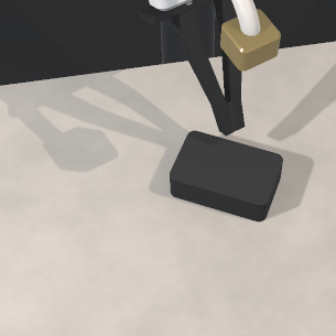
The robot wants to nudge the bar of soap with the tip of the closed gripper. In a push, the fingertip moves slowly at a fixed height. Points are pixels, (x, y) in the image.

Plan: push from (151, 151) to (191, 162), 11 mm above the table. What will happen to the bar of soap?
It slides along with almost no turn.
